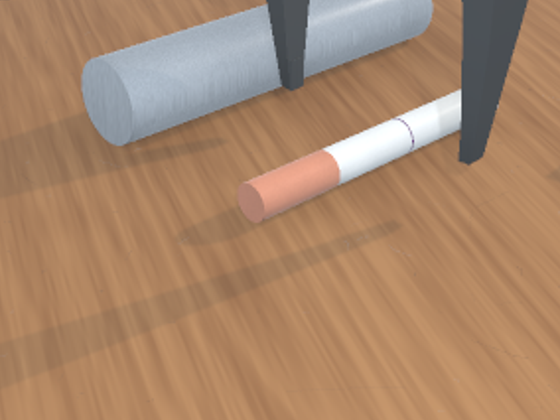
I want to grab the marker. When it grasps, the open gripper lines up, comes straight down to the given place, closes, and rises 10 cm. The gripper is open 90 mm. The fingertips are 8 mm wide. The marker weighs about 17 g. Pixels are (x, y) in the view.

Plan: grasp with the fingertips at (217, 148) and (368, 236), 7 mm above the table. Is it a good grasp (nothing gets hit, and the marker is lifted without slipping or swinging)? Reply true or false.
true
